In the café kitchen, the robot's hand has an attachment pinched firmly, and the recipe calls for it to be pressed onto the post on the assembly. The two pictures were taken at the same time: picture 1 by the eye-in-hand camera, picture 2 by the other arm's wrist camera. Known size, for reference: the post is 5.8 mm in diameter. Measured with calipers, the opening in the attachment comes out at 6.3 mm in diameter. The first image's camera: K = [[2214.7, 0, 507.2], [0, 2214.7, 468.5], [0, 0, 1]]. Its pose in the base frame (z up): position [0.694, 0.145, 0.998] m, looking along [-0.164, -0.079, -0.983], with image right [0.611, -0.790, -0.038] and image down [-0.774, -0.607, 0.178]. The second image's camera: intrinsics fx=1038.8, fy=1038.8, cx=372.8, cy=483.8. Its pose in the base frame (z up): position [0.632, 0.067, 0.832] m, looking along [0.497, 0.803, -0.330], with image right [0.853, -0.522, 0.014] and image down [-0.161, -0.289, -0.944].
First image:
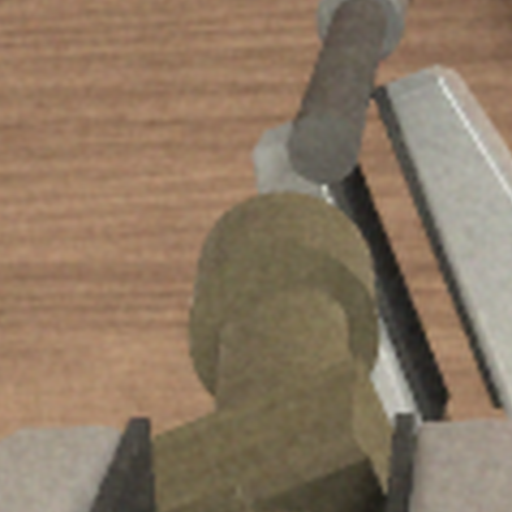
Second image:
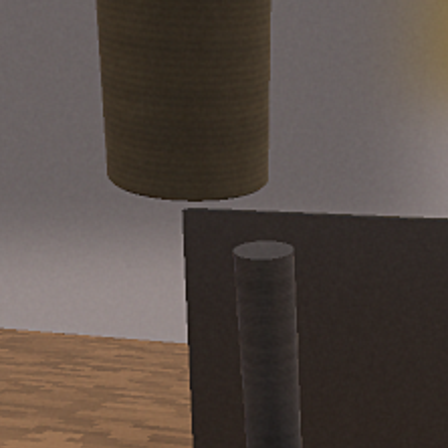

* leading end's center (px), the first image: x=285, y=276
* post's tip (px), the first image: x=322, y=149
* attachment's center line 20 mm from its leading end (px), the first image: x=284, y=353
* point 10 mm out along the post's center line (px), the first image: x=314, y=177
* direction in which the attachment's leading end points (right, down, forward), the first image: [-0.09, -0.35, 0.93]
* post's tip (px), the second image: x=263, y=250
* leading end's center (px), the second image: x=188, y=178
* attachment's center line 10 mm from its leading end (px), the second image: x=185, y=54
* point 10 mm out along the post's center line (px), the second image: x=257, y=142
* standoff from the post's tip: 8.3 mm
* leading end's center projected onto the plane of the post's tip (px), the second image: x=197, y=272
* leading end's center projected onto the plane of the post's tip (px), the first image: x=293, y=248
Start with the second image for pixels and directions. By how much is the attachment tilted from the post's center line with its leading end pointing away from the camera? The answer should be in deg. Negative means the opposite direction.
2
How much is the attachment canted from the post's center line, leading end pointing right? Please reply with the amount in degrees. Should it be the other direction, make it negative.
-4
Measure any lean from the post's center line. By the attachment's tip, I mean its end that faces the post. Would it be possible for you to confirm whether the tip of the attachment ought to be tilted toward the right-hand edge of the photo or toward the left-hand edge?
It ought to be tilted toward the right-hand edge.
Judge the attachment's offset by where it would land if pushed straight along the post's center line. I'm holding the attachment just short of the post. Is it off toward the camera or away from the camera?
It's off toward the camera.
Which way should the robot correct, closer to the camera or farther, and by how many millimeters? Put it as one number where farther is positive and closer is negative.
+5.9 mm
